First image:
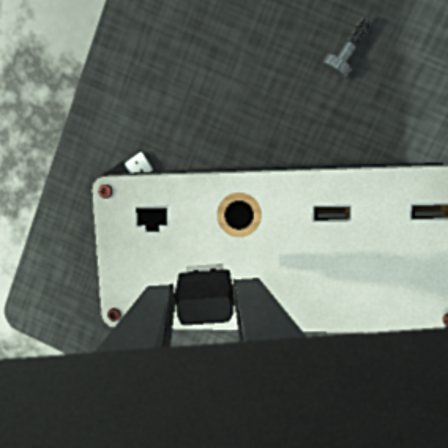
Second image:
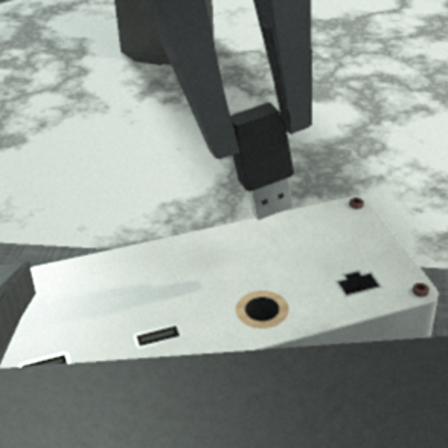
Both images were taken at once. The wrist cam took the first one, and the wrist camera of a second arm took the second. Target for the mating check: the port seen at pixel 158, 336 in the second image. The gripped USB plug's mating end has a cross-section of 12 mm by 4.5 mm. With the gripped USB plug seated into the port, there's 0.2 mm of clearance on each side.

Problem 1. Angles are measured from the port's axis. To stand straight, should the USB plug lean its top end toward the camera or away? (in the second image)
toward
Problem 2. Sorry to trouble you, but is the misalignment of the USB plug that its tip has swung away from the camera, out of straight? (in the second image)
No
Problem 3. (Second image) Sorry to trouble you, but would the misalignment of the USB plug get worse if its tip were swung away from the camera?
No
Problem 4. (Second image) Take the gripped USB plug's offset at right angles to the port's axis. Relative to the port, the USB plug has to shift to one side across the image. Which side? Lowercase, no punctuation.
left
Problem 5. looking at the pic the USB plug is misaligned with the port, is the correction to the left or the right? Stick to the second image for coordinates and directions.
to the left
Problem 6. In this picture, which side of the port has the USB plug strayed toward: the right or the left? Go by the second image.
It has strayed toward the right.
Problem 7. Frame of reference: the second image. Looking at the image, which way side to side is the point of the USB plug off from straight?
Right
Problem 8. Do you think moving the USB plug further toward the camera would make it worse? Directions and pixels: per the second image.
No
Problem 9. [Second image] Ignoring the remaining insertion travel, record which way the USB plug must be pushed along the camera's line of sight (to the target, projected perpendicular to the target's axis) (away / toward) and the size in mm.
Toward, 26 mm
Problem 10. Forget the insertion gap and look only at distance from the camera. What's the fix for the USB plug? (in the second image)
Move it toward the camera.
